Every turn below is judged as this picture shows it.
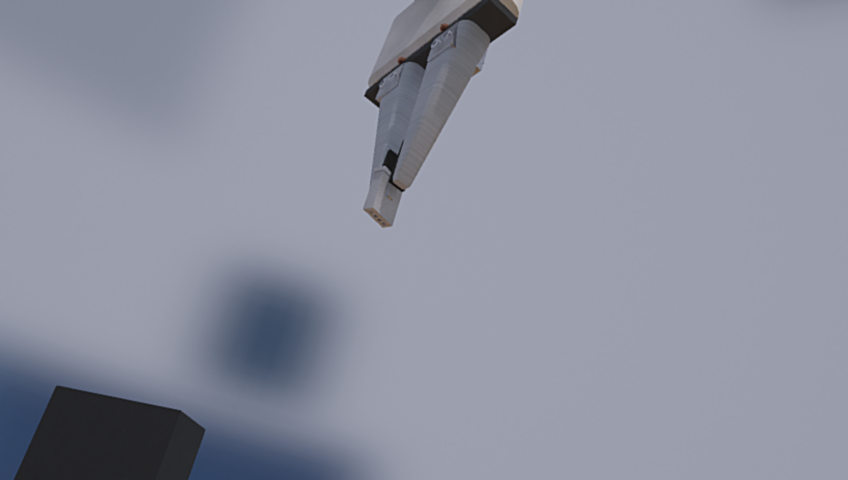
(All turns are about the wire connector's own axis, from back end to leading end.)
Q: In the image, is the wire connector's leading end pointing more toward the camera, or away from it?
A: Toward
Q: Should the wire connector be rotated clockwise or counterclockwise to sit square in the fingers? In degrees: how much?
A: Counterclockwise, 16.6°
